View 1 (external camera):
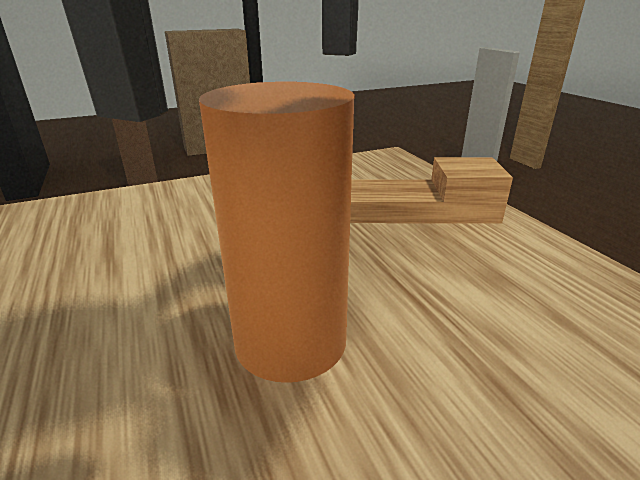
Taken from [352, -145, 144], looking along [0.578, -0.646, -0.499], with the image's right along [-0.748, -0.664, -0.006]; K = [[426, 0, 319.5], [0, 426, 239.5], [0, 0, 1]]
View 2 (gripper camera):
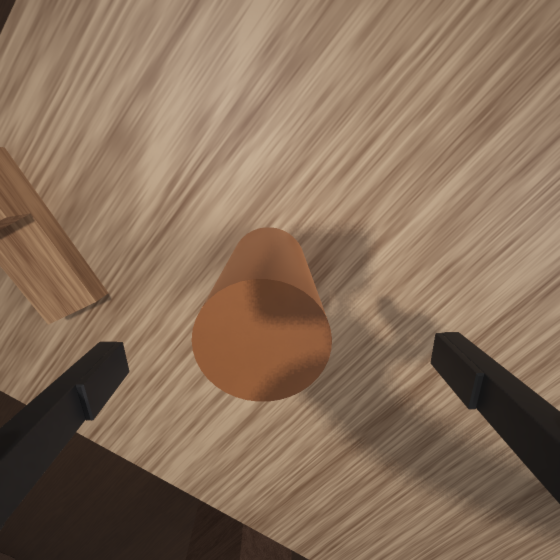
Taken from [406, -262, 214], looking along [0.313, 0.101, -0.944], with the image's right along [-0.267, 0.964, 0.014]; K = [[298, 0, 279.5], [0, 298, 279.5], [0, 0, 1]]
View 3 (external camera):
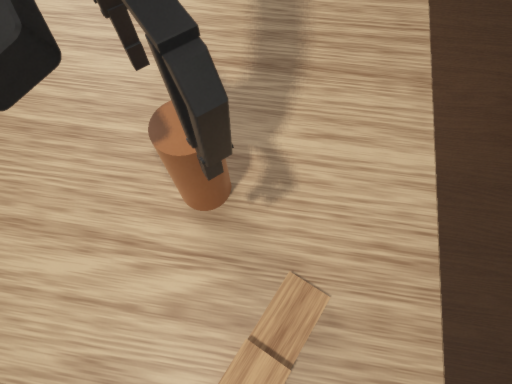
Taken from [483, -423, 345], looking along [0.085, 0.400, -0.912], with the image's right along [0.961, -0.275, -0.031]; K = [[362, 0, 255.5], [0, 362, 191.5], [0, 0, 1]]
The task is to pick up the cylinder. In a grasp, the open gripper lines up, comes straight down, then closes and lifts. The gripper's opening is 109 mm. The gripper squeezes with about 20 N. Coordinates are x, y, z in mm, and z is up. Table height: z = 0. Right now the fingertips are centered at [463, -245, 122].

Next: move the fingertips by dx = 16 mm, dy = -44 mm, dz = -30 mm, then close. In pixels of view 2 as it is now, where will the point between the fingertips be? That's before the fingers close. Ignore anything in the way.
[176, 323]

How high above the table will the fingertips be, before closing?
92 mm

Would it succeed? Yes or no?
No
